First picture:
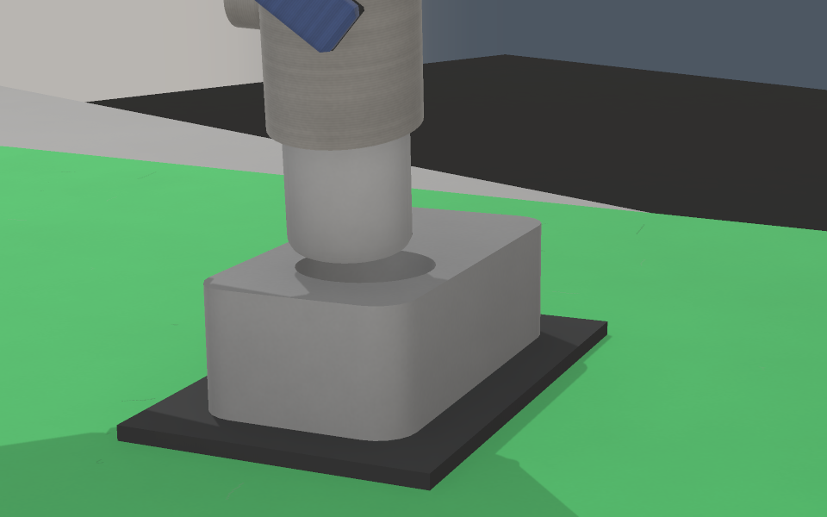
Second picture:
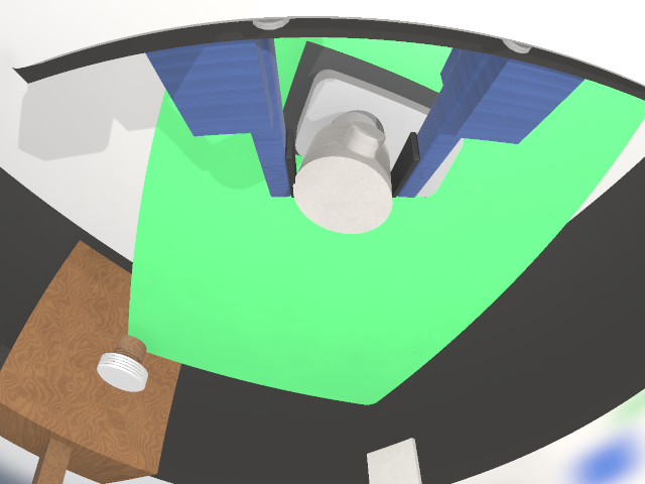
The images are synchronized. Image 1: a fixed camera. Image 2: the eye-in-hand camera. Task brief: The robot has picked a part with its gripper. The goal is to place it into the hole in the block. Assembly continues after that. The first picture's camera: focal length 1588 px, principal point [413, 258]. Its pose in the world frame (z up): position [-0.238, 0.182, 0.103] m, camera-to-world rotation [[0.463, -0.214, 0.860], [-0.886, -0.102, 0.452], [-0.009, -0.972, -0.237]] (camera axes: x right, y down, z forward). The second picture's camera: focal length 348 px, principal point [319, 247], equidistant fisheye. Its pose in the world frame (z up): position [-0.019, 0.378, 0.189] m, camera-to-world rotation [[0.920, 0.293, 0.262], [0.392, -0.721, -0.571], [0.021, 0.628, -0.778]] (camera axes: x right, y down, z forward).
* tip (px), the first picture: [350, 239]
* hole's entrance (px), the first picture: [365, 265]
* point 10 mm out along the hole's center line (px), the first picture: [364, 214]
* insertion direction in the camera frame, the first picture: [0.01, 0.97, 0.24]
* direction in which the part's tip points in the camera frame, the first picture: [0.02, 0.92, 0.39]
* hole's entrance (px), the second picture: [356, 136]
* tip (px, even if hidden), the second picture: [353, 135]
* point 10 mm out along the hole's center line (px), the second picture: [359, 144]
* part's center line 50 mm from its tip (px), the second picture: [344, 185]
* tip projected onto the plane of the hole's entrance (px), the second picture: [352, 131]
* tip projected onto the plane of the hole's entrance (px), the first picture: [350, 267]

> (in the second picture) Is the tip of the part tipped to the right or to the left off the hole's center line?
right

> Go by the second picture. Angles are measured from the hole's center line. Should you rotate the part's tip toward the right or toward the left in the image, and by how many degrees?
Toward the left, 9°

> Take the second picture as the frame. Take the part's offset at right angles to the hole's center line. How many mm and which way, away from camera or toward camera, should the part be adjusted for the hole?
3.2 mm away from the camera.

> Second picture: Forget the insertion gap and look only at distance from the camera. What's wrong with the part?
Too close to the camera.
